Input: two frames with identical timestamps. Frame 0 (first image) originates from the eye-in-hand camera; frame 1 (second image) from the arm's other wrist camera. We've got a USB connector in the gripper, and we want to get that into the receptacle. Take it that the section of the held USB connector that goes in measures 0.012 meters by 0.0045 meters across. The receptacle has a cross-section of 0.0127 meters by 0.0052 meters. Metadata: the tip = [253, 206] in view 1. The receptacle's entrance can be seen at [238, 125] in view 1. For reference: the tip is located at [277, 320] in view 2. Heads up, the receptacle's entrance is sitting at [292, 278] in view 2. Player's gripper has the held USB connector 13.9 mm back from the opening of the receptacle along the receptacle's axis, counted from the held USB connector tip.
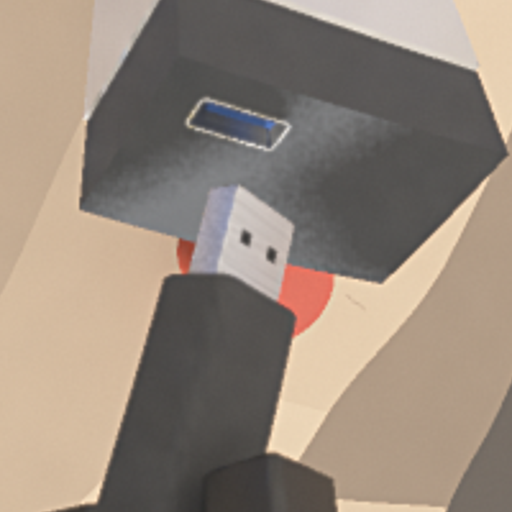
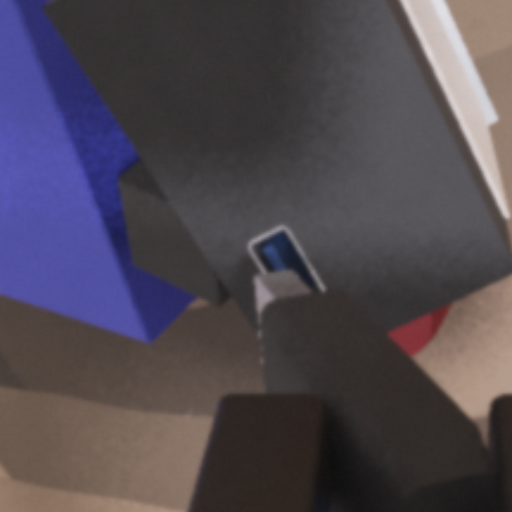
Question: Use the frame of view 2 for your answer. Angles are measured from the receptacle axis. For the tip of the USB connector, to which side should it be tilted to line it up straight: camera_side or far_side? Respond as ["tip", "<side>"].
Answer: ["tip", "camera_side"]
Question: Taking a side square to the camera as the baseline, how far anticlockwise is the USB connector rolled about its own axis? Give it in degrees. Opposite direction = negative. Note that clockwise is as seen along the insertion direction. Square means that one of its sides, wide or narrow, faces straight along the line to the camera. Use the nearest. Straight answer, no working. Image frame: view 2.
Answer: -31.3
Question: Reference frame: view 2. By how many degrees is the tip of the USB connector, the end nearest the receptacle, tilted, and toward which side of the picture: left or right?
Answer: 20.0° to the left
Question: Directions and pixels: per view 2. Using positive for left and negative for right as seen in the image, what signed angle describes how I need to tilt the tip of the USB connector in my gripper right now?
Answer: -20.0°
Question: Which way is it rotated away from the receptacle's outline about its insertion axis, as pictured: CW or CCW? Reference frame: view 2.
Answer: CW
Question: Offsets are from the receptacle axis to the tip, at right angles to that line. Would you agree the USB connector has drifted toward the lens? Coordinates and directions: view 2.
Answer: Yes
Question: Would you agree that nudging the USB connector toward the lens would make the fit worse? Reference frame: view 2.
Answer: Yes
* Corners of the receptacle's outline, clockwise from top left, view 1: [203, 99], [289, 125], [270, 149], [186, 124]
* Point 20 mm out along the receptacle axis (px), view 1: [248, 244]
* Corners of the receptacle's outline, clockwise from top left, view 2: [248, 245], [284, 227], [334, 310], [300, 326]
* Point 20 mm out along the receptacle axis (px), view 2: [278, 352]
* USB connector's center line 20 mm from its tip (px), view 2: [332, 390]
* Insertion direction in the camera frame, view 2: [-0.01, -0.57, 0.82]
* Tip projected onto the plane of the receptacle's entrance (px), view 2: [287, 271]
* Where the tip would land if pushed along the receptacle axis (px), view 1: [246, 126]
